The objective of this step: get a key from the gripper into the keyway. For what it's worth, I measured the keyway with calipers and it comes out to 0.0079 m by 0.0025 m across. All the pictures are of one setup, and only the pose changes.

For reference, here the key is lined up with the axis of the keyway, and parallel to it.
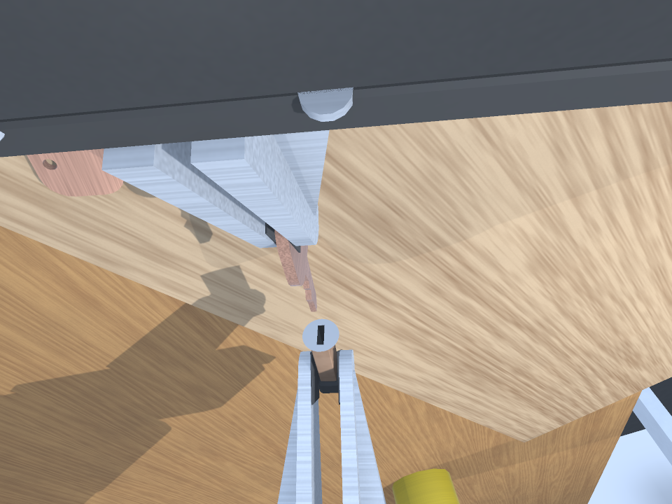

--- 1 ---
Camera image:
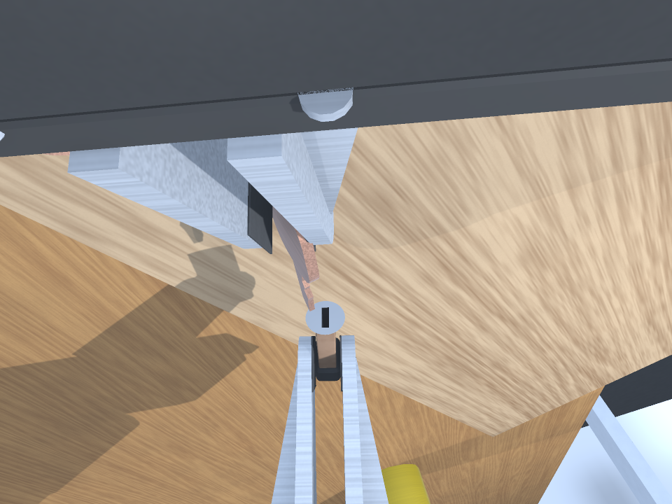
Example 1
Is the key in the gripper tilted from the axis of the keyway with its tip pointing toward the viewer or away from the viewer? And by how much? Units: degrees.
0°
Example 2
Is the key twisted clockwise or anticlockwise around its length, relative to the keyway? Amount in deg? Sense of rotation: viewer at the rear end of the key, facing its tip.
26° anticlockwise
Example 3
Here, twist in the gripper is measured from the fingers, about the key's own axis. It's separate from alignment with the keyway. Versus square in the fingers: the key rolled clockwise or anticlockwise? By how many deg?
28° anticlockwise
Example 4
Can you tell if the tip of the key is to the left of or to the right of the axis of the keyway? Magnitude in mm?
4.4 mm left
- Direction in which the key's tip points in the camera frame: [0.10, 0.66, 0.75]

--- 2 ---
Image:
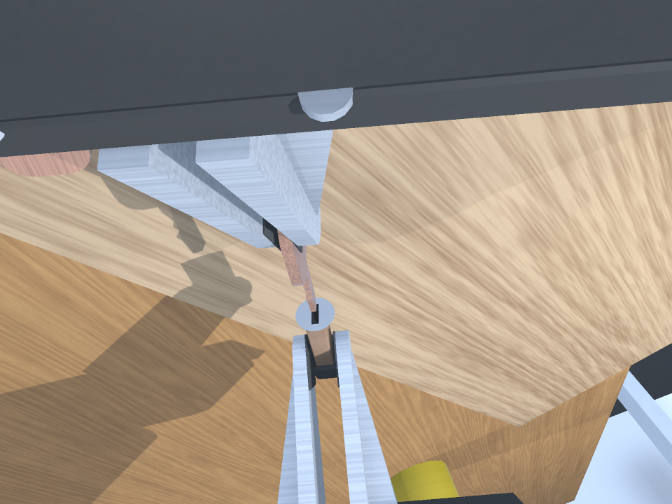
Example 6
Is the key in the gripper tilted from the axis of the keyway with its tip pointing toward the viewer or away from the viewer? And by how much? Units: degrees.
0°
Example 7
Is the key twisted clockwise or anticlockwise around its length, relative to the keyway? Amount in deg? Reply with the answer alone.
0°
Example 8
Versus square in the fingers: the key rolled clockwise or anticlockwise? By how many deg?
4° anticlockwise
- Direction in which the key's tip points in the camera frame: [0.10, 0.66, 0.74]

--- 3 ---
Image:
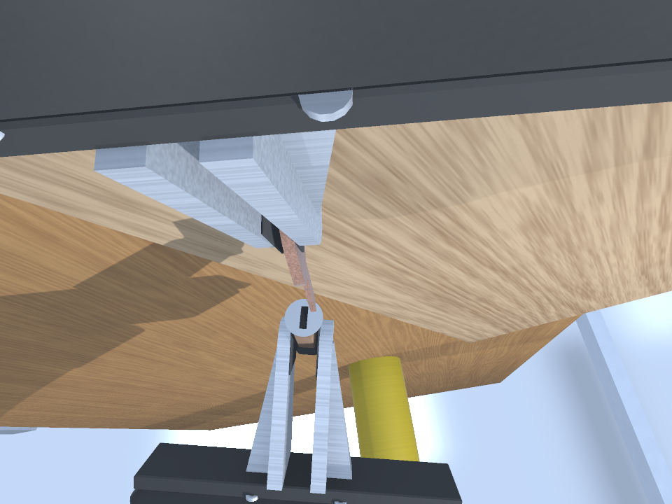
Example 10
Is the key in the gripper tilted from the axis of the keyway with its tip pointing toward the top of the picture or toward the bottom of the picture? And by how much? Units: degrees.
19° down
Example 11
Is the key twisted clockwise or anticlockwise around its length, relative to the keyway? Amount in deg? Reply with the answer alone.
11° anticlockwise
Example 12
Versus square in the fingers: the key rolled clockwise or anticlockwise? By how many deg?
7° anticlockwise
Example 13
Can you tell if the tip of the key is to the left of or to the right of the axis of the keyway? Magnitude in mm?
3.6 mm right
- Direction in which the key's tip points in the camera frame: [0.10, 0.66, 0.74]
